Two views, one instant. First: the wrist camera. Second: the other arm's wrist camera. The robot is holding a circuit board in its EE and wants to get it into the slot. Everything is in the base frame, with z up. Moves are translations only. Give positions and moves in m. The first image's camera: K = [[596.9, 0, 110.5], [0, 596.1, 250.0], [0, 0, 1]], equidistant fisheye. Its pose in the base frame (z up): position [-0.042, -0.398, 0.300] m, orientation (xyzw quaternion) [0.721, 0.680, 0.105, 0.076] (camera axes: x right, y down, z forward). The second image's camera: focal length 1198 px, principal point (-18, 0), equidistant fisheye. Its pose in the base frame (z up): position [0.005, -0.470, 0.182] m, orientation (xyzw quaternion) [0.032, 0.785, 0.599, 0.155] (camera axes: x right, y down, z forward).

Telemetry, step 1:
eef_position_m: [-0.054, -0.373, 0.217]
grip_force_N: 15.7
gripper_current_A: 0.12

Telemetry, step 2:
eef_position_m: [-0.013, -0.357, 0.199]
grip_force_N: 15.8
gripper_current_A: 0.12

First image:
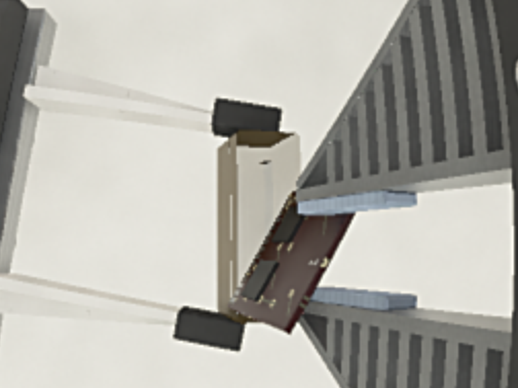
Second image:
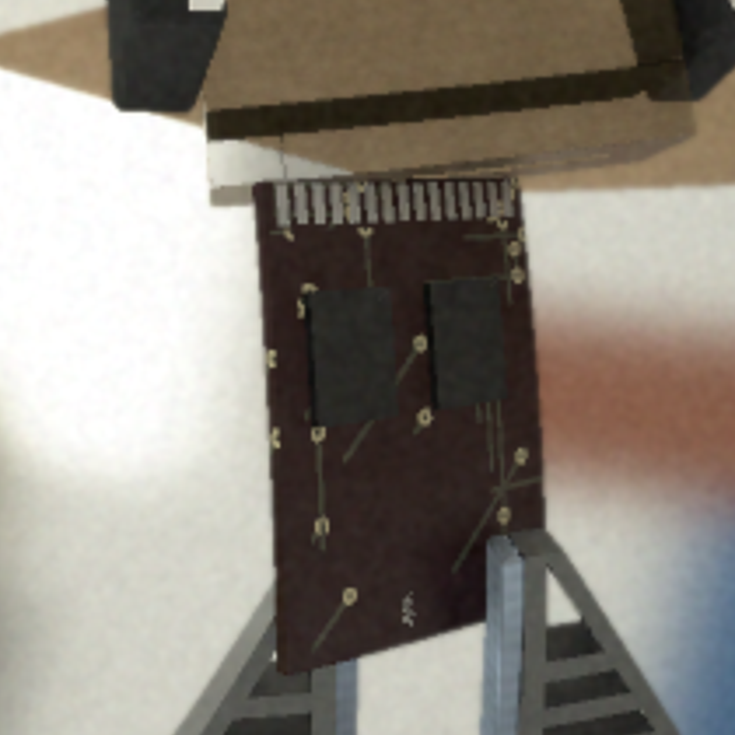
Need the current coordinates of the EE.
[-0.013, -0.357, 0.199]

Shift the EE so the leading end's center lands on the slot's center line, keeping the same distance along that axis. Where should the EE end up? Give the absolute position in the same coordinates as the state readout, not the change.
[-0.018, -0.354, 0.198]

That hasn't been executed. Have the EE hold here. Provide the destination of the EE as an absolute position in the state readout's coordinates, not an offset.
[-0.013, -0.357, 0.199]

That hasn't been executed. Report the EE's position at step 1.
[-0.054, -0.373, 0.217]
